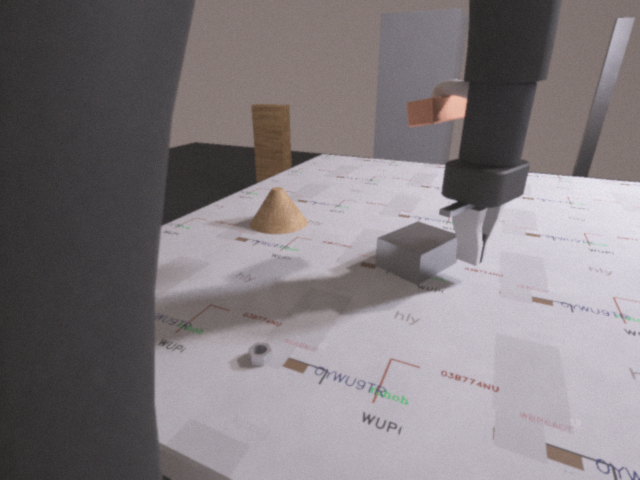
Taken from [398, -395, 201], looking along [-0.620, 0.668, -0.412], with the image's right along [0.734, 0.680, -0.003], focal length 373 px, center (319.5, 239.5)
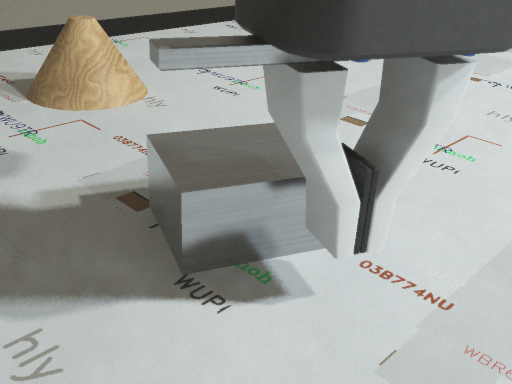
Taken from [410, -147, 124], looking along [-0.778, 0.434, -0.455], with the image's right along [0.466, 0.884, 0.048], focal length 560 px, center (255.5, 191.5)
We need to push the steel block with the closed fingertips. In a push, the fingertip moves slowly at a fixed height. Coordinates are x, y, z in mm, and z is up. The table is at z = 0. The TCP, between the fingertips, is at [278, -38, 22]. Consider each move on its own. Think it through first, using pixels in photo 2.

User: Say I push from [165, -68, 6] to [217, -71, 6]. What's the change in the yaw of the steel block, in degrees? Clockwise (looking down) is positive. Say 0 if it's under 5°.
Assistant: Center of mass: [250, 188]
Path: [156, 167] to [189, 216]
Looking along the push, its line passes 26 mm right of the center of mass.
Pushing on the right turns it counterclockwise.
Answer: -27

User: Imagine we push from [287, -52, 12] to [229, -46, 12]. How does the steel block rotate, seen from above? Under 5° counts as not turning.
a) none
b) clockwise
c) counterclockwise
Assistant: Center of mass: [250, 188]
Path: [319, 285] to [254, 205]
The line of the push goes through the center of mass.
That leaves almost no lever to turn it.
Answer: a

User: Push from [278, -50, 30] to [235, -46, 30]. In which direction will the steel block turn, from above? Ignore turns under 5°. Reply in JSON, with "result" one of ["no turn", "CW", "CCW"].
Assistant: Center of mass: [250, 188]
Path: [314, 224] to [264, 172]
Looking along the push, its line passes 1 mm right of the center of mass.
That leaves almost no lever to turn it.
Answer: {"result": "no turn"}

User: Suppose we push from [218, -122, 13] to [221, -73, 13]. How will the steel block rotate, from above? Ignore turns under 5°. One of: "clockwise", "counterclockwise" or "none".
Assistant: Center of mass: [250, 188]
Path: [62, 227] to [188, 206]
The line of the push goes through the center of mass.
That leaves almost no lever to turn it.
Answer: none
